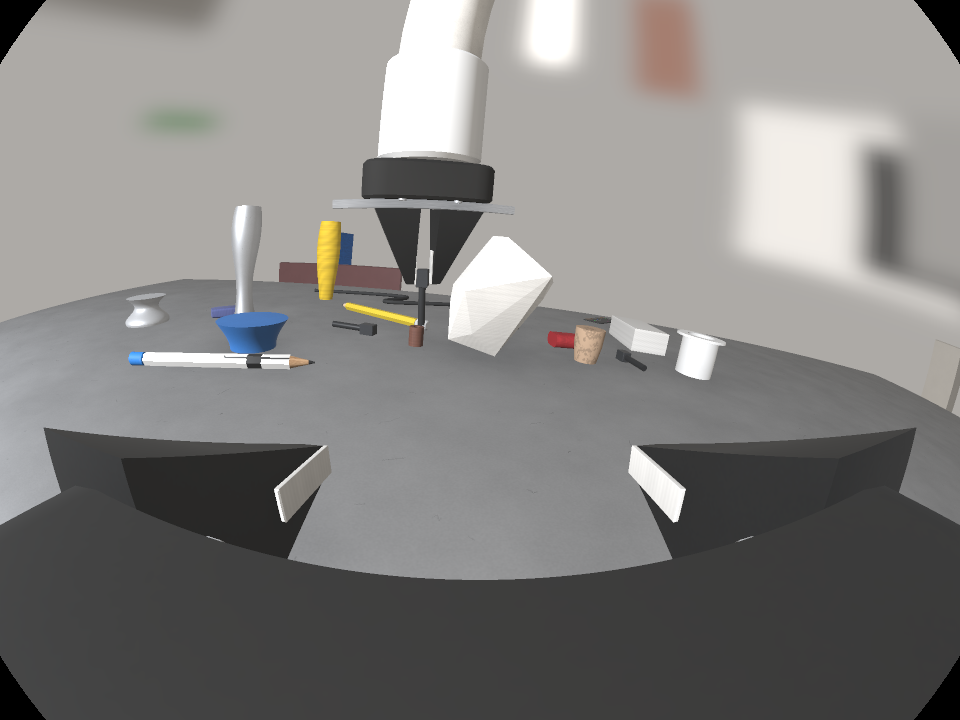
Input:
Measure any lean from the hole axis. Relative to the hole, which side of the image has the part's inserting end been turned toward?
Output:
Right
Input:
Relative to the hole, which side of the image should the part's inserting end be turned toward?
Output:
Left
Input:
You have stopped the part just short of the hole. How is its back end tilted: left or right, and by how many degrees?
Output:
Left, 3.3°
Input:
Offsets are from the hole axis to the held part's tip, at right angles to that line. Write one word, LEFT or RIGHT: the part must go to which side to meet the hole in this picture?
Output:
LEFT
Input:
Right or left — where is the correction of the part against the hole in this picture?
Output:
Left
